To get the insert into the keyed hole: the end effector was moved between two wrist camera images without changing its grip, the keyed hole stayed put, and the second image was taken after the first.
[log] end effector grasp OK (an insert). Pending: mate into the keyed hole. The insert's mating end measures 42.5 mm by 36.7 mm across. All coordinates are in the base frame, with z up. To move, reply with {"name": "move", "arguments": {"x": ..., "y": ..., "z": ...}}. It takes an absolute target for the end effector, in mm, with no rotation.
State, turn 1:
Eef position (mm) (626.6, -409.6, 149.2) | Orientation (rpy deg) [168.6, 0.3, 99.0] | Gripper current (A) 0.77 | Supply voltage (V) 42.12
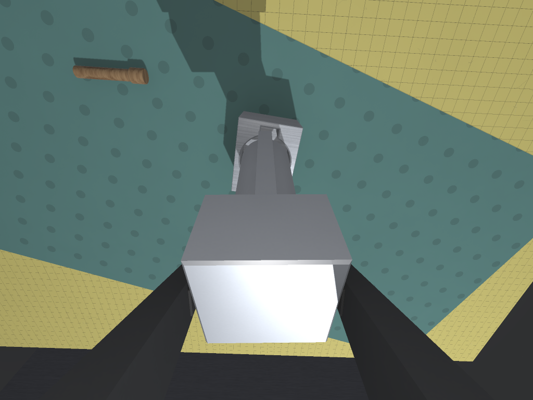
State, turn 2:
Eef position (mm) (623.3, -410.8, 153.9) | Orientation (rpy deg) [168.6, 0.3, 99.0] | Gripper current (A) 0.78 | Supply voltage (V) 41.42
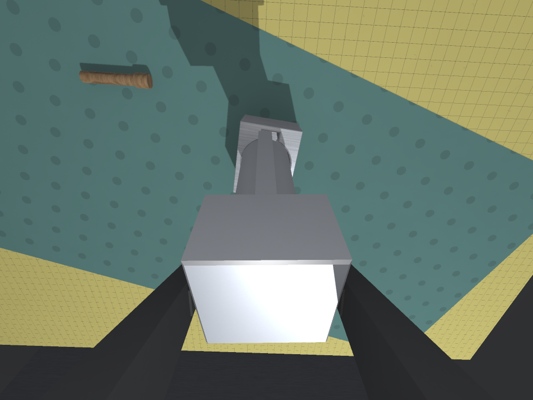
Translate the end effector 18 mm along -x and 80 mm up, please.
{"name": "move", "arguments": {"x": 605.3, "y": -410.8, "z": 233.9}}
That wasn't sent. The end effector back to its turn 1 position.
{"name": "move", "arguments": {"x": 626.6, "y": -409.6, "z": 149.2}}
